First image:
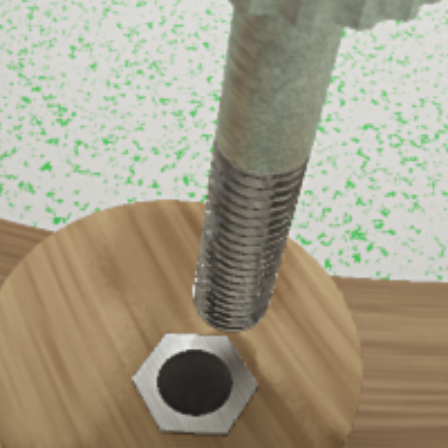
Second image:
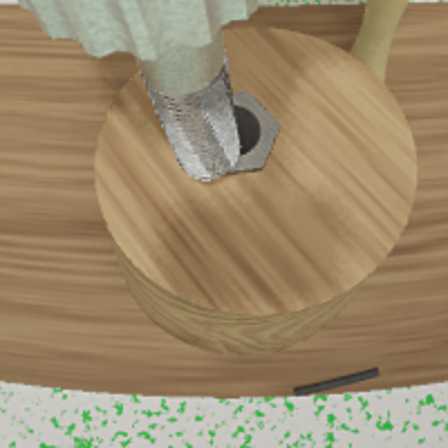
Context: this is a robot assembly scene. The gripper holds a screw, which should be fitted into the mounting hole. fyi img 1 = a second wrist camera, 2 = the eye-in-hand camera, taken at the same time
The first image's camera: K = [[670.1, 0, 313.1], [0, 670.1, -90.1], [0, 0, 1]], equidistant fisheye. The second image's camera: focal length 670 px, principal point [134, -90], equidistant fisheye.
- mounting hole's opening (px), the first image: [194, 382]
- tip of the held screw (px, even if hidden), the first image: [230, 302]
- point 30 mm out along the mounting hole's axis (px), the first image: [186, 347]
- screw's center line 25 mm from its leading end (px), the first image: [240, 251]
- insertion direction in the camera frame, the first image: [-0.08, 0.84, 0.54]
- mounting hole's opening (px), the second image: [230, 130]
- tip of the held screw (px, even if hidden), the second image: [207, 150]
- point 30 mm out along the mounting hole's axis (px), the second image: [234, 84]
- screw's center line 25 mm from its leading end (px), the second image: [199, 120]
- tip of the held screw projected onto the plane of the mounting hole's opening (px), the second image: [206, 178]
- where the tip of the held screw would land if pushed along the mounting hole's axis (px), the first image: [231, 330]
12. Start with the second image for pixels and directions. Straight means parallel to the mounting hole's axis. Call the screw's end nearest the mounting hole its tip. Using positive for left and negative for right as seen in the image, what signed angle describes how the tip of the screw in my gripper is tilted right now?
-5°
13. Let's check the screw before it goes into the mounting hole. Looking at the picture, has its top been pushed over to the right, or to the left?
Left
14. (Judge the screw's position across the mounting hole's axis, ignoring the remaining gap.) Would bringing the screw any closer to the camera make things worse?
Yes
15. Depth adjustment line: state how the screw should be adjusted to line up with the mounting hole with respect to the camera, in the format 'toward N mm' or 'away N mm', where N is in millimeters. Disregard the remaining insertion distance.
away 19 mm
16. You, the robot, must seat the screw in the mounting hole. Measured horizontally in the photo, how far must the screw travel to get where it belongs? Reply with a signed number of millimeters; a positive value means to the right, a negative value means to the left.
+7 mm
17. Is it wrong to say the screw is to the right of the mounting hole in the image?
Yes
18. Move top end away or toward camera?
away
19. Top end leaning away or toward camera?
toward
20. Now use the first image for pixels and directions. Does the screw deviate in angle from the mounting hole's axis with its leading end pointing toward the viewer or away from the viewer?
toward
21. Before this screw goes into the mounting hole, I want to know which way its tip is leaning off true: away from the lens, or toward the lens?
Toward the lens
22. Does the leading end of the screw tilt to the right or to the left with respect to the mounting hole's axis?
left
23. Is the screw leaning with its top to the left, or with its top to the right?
Top to the right
